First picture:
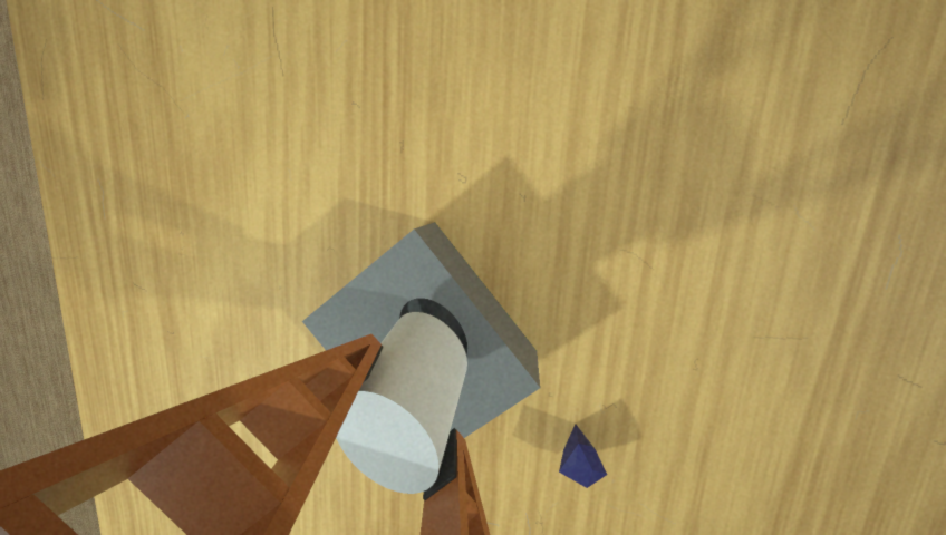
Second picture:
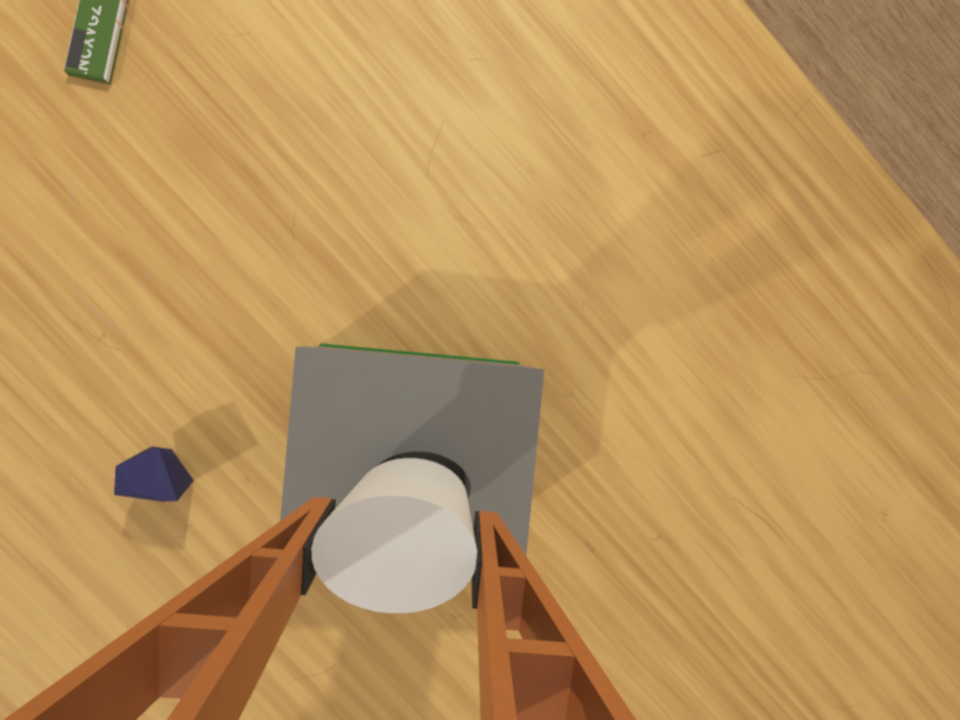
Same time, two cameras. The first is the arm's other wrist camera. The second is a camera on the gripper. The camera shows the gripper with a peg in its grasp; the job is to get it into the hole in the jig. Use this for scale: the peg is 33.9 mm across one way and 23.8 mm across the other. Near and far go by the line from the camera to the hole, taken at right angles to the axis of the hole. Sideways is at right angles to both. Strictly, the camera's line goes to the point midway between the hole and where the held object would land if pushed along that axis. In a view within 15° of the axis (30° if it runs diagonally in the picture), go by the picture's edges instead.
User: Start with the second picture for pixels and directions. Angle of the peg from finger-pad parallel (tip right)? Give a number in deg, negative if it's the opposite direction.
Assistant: -1

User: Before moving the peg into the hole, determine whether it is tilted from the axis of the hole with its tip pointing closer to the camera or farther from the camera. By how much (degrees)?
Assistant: farther, 4°

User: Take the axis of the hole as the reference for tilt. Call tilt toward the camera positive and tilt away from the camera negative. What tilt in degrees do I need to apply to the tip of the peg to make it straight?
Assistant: +4°

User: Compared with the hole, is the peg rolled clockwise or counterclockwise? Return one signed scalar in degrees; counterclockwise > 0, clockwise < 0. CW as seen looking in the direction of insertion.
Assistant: 0
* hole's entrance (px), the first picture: (433, 334)
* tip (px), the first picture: (430, 349)
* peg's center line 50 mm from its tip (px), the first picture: (389, 434)
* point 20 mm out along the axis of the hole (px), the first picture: (421, 352)
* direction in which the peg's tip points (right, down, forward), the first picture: [0.15, -0.27, 0.95]
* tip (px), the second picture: (412, 497)
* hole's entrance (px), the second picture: (419, 487)
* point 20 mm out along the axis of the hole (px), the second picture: (420, 506)
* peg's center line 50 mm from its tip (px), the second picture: (396, 548)
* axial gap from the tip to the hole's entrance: 11.6 mm
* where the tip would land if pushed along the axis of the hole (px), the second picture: (412, 487)
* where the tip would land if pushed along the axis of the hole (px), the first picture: (436, 339)
